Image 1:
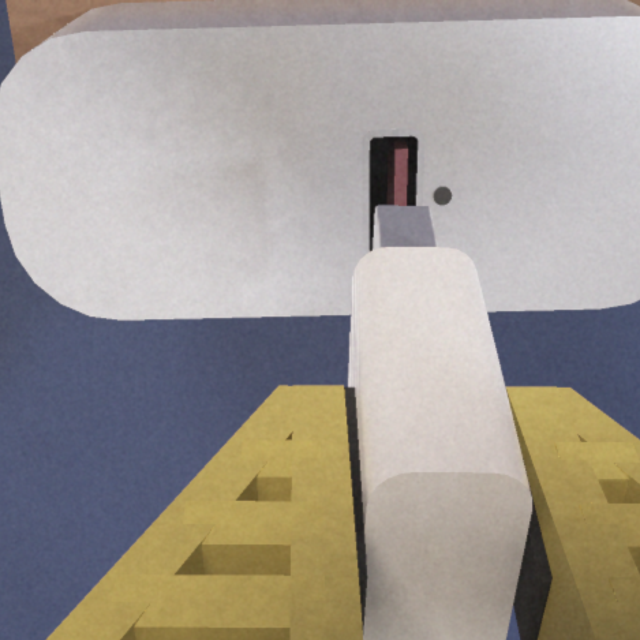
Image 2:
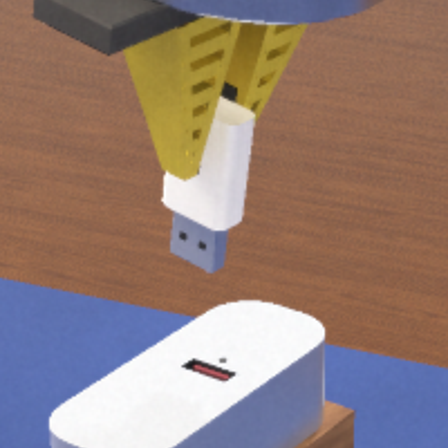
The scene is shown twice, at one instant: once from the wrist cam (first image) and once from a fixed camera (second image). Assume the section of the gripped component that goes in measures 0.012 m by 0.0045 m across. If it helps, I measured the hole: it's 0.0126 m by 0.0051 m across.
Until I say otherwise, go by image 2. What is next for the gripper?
Tilt the gripped component's rear end 7° to the left and 6° further from the camera, pivoting on its tip. Roll it 2° anticlockwise, as seen from its rear end. Move the gripped component 2.2 mm to the right. Then slide it straight in.
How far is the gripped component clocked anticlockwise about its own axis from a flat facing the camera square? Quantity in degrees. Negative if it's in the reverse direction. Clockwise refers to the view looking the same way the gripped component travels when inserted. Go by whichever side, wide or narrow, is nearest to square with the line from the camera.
-35
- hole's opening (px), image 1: (392, 196)
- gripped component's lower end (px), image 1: (398, 271)
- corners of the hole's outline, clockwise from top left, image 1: (369, 137), (418, 135), (414, 252), (368, 253)
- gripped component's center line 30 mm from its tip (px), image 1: (427, 503)
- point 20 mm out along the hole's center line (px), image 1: (408, 257)
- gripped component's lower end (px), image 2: (196, 259)
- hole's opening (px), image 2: (209, 370)
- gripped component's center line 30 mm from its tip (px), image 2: (210, 137)
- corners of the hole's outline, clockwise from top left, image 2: (179, 367), (193, 358), (238, 373), (225, 382)
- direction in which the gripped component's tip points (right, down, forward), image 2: [-0.15, 0.78, 0.61]
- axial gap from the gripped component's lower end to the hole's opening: 27.9 mm
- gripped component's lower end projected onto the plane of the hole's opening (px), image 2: (199, 371)
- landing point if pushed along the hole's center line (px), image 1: (378, 182)
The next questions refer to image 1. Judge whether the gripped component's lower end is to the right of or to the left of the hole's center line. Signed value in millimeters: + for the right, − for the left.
-1.1
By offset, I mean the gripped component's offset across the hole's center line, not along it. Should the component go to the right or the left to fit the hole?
It should go to the right.
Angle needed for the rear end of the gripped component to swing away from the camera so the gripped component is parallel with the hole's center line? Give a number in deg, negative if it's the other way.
-8
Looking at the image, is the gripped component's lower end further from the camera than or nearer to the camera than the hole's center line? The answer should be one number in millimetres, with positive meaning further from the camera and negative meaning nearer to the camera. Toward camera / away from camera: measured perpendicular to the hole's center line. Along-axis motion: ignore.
-1.9
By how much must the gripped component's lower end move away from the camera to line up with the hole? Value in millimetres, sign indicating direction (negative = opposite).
+1.9
